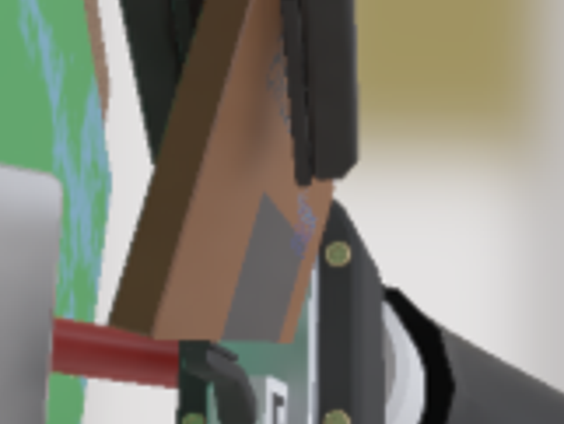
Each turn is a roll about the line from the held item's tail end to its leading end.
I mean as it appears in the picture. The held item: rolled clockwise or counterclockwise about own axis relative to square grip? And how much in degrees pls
clockwise, 16°
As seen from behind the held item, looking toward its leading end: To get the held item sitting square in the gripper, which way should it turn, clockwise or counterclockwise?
counterclockwise
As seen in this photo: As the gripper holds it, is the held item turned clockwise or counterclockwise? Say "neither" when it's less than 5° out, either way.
clockwise
